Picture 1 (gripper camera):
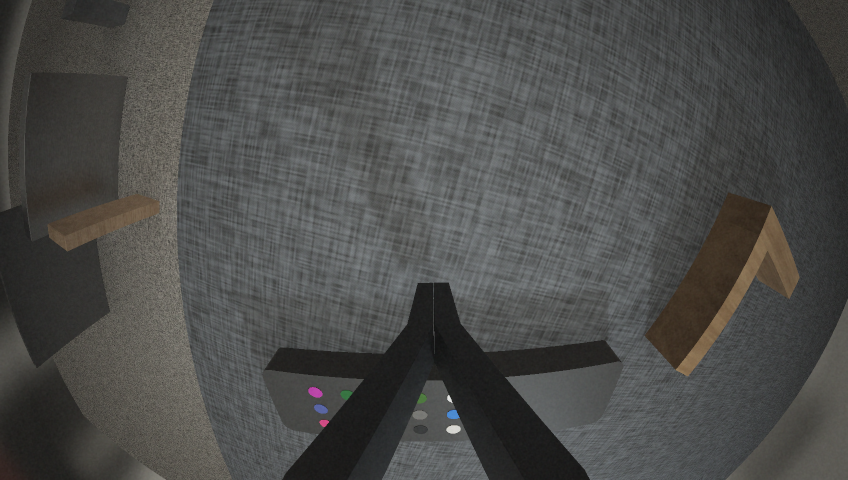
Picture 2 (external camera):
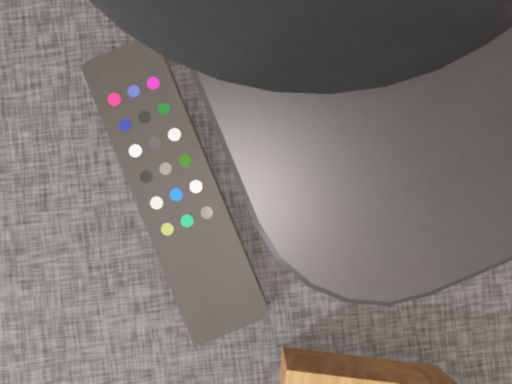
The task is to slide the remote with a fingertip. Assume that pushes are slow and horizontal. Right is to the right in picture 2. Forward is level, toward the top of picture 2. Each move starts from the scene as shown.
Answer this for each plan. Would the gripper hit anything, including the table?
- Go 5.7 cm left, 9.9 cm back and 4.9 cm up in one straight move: No.
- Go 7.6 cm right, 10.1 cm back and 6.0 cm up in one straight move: No.
